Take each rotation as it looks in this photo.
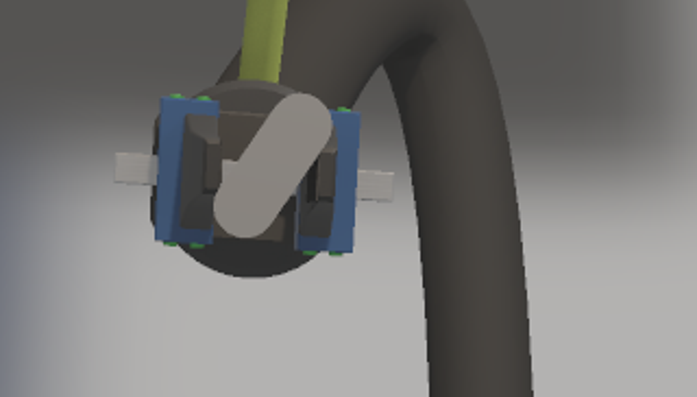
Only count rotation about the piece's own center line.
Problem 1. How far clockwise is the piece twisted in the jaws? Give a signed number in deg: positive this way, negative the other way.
31

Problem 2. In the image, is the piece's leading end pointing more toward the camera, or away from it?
toward
